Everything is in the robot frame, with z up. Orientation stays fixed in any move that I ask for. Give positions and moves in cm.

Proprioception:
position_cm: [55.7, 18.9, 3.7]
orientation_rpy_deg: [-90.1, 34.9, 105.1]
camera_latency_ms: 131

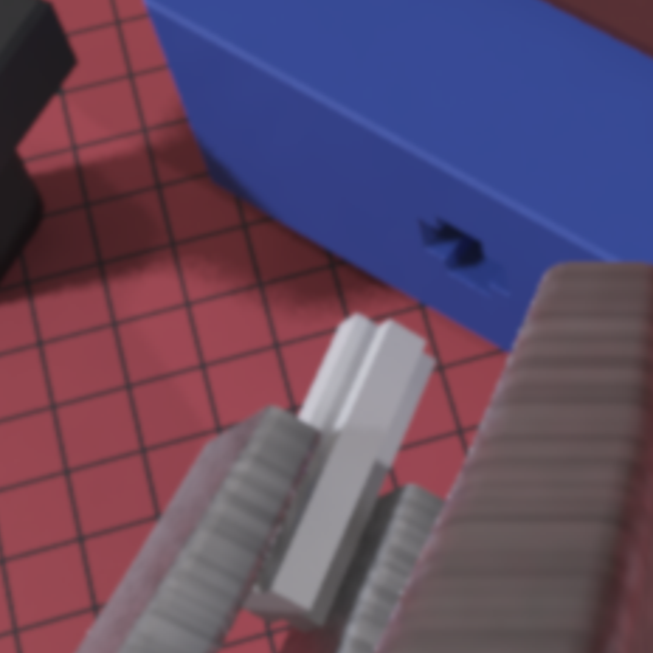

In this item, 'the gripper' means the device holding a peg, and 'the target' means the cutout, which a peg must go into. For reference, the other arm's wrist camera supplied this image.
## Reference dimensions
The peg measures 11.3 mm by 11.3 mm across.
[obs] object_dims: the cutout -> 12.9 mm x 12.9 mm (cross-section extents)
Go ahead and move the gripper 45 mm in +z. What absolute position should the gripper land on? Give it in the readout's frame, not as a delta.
[55.7, 18.9, 8.2]
